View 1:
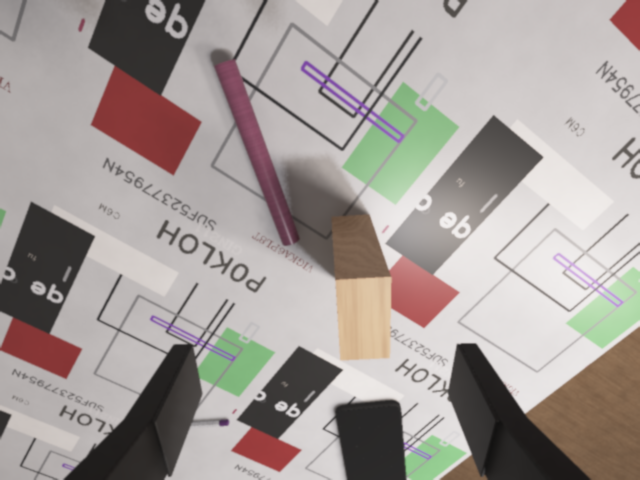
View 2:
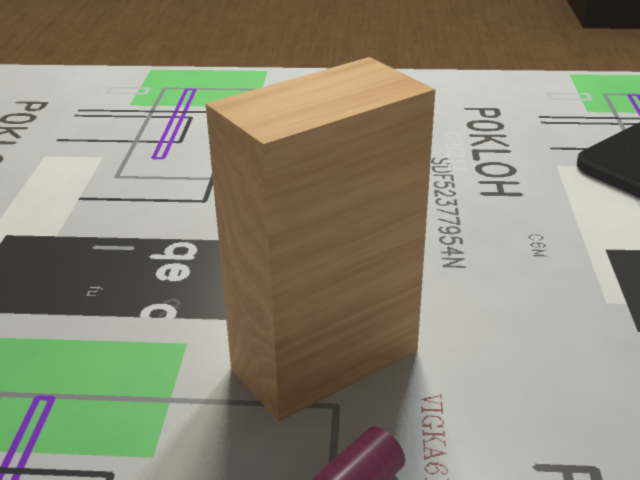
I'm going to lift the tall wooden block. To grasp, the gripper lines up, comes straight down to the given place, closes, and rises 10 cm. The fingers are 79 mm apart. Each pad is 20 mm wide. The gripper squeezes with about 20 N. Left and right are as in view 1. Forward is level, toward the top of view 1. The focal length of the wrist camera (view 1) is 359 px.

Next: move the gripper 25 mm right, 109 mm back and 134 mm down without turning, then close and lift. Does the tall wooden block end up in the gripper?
No.
